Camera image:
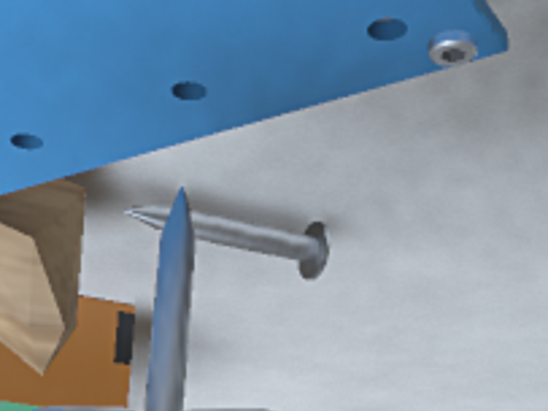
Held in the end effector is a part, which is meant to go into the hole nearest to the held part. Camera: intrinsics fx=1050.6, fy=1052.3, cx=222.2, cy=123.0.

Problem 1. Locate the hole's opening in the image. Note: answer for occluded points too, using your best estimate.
(188, 91)
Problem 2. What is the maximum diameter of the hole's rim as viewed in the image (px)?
36 px
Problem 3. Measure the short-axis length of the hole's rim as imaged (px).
19 px
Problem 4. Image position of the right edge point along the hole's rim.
(207, 92)
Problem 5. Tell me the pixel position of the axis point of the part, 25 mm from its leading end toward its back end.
(165, 386)
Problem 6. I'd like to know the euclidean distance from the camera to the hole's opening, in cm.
14.4 cm
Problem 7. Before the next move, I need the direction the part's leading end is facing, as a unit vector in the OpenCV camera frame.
[0.06, -0.87, 0.49]
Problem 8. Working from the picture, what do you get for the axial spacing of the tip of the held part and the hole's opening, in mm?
17 mm
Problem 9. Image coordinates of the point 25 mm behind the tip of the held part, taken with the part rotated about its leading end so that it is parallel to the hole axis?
(170, 386)
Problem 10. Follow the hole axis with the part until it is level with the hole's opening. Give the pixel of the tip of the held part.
(189, 74)
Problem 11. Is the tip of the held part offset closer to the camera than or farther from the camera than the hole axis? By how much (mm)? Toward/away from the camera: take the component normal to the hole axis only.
Closer, 4 mm
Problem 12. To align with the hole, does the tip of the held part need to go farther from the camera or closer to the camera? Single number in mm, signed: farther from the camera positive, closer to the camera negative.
4
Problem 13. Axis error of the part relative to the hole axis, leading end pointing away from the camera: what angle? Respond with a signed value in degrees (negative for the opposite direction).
0
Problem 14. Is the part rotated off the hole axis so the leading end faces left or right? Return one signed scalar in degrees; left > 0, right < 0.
-1
